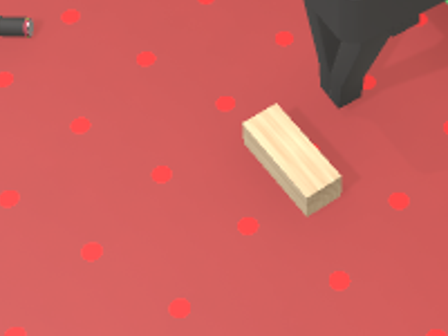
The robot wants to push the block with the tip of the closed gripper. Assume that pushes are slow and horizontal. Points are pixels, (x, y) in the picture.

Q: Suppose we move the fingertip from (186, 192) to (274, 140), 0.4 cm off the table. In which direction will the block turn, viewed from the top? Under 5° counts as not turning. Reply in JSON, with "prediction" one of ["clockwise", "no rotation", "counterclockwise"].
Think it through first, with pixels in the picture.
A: In the picture, it goes mostly right.
The center of mass is at (291, 159). Projected to the push's height, it's at (291, 164).
The push's line passes above the center of mass.
Pushing right, above the center of mass, turns it clockwise.
Answer: {"prediction": "clockwise"}
